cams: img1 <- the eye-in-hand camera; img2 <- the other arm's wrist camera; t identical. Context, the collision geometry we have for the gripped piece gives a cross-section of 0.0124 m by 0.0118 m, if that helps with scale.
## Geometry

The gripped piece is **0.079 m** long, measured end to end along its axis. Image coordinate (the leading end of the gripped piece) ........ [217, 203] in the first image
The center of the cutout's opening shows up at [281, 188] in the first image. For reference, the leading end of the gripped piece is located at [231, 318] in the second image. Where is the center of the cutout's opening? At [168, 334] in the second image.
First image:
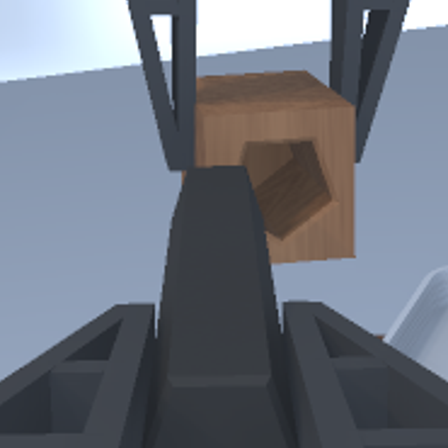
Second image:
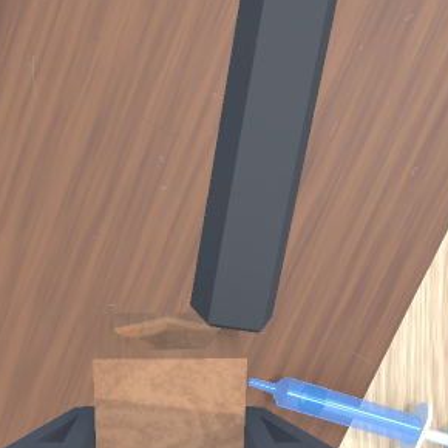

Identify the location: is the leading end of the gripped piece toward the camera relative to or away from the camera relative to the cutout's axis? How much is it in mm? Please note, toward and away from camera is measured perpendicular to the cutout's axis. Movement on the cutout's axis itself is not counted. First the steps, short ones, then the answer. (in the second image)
The second image: tip at [231, 318], cutout at [168, 334]
The first image: tip at [217, 203], cutout at [281, 188]
Let g be the gap along the axis, d the offset away from the second image's camera, and s the offset to the right in the second image
s ≈ 9.2 mm
In the second image it looks 2.3 mm out along the axis: 0.95 g + 0.31 d - 0.01 s = 2.3
In the first image it looks -8.1 mm across the axis (right is positive): -0.64 d - 0.77 s = -8.1
Solving: g = 2.0 mm, d = 1.6 mm
=> away, 1.6 mm
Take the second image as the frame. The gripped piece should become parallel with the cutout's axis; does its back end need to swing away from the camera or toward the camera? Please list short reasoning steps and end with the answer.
If it were straight, the gripped piece would be seen about 73° from end-on
It's seen about 72° from end-on
Its back end leans 73 - 72 = 1° toward the camera, so its tip points away from the camera
=> away
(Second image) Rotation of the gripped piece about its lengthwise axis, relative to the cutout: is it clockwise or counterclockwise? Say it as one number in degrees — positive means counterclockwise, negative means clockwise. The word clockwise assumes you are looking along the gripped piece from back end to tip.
-2
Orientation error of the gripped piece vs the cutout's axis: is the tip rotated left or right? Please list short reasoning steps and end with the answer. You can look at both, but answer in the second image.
Tip at [231, 318]
30 mm back along its center line: [270, 106]
If it were straight, that would be at [238, 103]
The difference has a component of 32.4 px right
At about 7.53 px/mm, that's 32.4 / 7.53 = 4.3 mm
Its back end leans asin(4.3 / 30) = 8° that way, so its tip points left
=> left
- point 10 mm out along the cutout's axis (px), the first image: [296, 207]
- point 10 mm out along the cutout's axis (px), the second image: [168, 266]
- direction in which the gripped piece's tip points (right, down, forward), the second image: [-0.14, 0.91, 0.38]
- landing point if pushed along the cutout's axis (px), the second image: [231, 331]
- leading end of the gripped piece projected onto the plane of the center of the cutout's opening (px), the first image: [215, 200]
